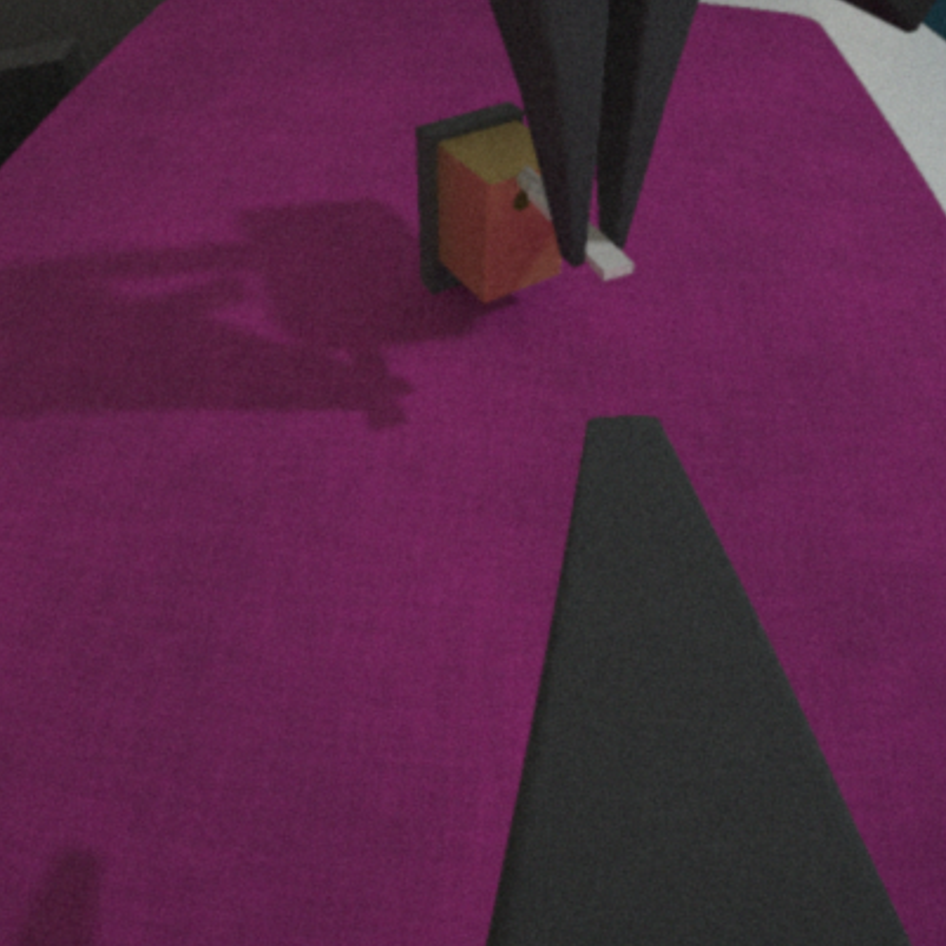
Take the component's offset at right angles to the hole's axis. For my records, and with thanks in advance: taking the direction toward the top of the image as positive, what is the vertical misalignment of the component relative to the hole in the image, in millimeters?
+6 mm

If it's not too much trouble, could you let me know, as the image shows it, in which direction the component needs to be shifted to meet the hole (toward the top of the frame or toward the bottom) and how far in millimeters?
Toward the bottom of the frame, 6 mm

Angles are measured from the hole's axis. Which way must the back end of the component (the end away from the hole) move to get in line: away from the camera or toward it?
Away from the camera

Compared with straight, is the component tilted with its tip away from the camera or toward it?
It's tilted with its tip away from the camera.

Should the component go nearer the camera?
No
